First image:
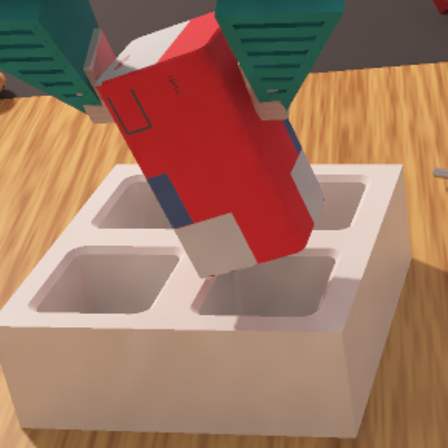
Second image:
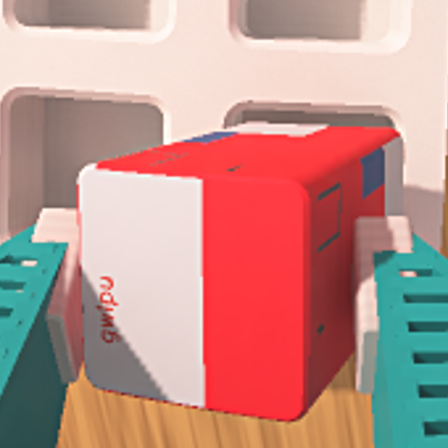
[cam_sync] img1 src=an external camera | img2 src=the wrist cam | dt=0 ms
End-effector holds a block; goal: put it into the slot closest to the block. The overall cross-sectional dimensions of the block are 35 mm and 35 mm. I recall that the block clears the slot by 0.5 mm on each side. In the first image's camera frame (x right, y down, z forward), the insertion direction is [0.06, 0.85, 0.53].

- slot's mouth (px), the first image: (267, 280)
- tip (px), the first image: (264, 237)
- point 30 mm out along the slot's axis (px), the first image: (253, 193)
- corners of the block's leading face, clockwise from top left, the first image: (228, 225), (325, 196), (304, 251), (200, 280)
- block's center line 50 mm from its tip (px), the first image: (189, 90)
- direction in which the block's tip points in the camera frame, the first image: [0.35, 0.81, 0.47]
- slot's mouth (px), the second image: (312, 193)
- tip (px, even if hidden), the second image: (318, 209)
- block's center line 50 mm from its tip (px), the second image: (225, 270)
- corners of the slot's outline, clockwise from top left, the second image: (232, 108), (398, 115), (389, 274), (227, 267)
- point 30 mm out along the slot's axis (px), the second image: (312, 223)
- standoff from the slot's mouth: 15.3 mm
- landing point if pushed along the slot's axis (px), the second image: (318, 195)
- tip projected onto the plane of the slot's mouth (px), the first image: (271, 280)
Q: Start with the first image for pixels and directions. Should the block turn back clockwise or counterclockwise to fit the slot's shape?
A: clockwise
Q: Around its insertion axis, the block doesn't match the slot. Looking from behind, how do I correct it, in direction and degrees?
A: Clockwise by 2°
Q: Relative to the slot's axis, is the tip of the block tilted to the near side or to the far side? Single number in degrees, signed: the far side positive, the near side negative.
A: -6
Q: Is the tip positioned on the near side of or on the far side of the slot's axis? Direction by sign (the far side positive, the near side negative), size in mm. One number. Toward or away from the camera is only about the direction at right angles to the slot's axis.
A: -0.8
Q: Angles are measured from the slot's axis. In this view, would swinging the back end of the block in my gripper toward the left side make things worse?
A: Yes
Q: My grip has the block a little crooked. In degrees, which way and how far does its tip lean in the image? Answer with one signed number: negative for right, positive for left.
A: -16°
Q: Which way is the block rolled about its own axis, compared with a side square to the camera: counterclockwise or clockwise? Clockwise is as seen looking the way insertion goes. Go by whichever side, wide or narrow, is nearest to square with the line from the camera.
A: clockwise
